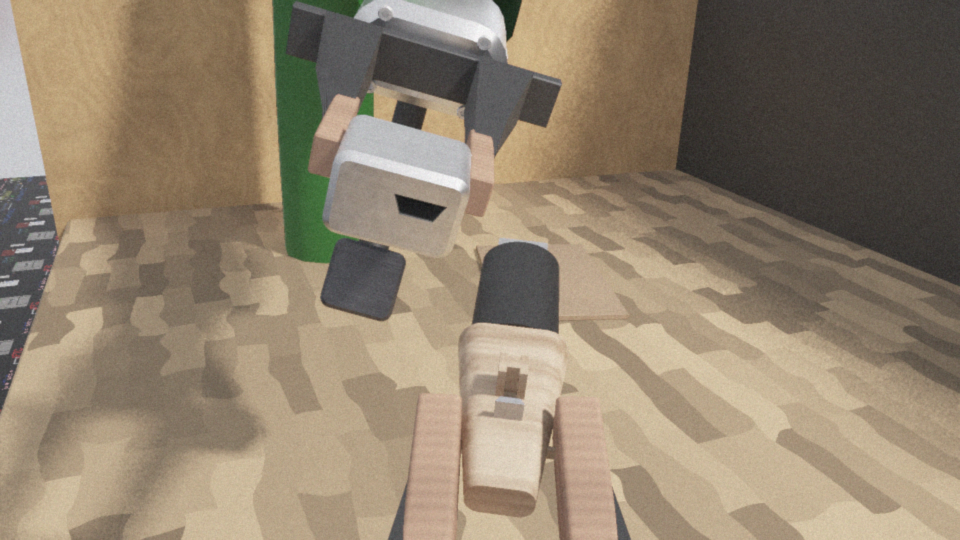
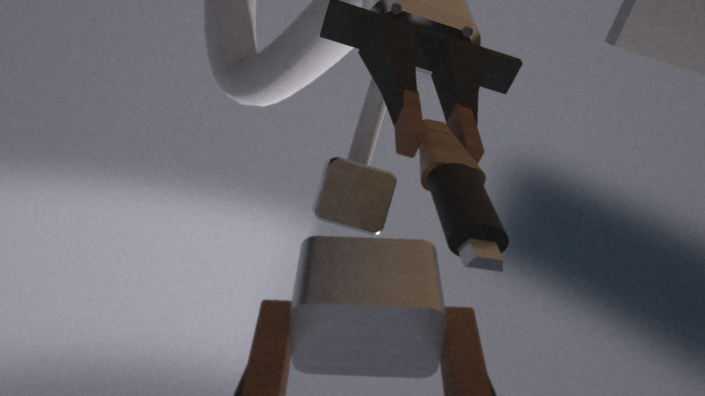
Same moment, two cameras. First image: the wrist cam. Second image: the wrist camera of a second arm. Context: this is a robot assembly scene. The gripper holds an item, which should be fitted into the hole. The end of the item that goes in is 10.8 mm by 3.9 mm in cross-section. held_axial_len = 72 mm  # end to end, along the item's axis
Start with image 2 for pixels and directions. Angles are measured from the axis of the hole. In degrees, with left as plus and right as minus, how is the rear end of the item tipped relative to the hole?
+5.2°

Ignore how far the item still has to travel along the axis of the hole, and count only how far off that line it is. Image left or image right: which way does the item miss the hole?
Image right

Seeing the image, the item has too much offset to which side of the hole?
The right

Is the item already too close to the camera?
No

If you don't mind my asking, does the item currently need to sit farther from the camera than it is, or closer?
closer

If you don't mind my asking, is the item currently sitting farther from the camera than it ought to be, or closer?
farther
